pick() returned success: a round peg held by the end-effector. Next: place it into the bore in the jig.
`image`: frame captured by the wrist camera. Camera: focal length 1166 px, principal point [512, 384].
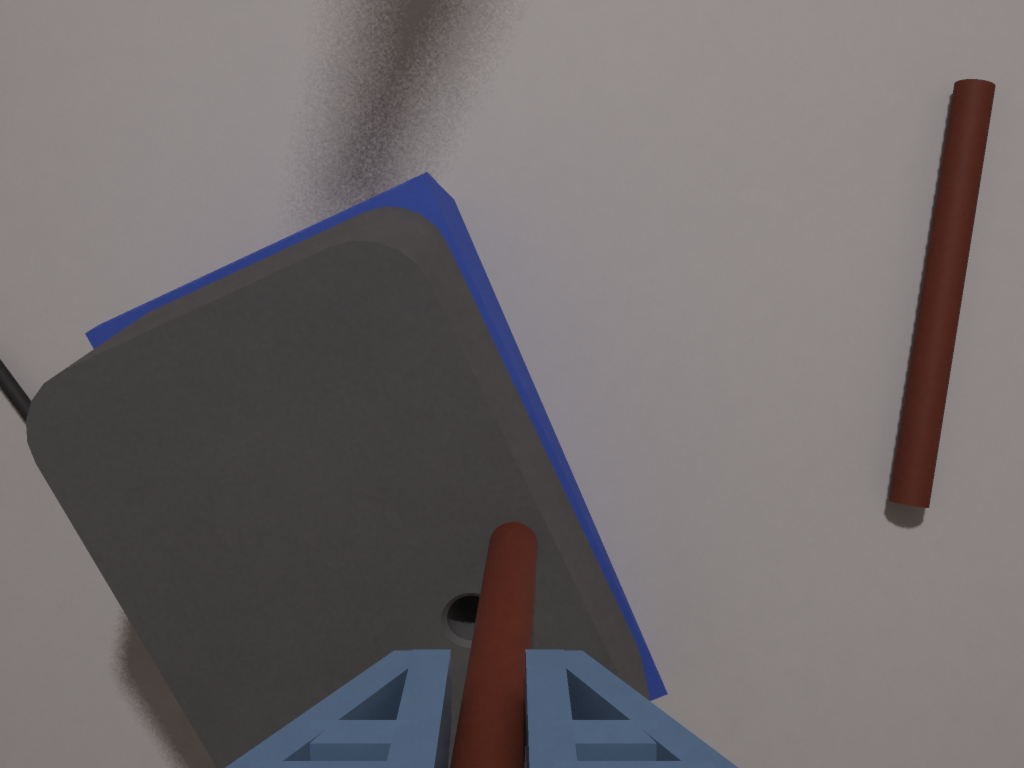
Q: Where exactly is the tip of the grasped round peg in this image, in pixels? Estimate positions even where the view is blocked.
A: [513, 545]
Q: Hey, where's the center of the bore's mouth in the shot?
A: [471, 620]
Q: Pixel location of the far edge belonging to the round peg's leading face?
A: [512, 567]
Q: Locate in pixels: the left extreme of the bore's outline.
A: [446, 619]
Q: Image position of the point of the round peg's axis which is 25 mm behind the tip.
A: [503, 631]
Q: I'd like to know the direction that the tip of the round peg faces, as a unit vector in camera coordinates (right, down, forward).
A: [0.04, -0.23, 0.97]
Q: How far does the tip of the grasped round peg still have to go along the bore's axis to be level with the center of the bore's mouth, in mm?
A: 0.3 mm
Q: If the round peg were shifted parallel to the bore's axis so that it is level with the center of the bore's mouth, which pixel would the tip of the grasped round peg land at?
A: [513, 544]
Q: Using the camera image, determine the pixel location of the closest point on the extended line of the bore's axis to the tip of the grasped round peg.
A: [471, 621]
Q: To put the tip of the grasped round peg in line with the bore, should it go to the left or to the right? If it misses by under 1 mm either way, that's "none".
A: Left
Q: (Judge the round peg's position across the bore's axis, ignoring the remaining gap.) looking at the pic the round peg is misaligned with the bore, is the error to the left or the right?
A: to the right
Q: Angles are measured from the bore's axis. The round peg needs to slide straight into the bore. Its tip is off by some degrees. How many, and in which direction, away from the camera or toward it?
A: 2 degrees, away from the camera.
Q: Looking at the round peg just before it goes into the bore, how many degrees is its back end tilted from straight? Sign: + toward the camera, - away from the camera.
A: +2°
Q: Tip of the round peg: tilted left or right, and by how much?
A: Right by 3°
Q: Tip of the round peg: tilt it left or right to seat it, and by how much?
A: Left by 3°
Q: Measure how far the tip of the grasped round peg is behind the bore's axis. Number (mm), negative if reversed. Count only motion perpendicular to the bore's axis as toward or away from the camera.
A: -10.8
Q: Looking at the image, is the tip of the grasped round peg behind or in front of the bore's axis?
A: In front
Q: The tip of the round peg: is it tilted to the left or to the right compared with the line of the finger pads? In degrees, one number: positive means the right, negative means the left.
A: 3
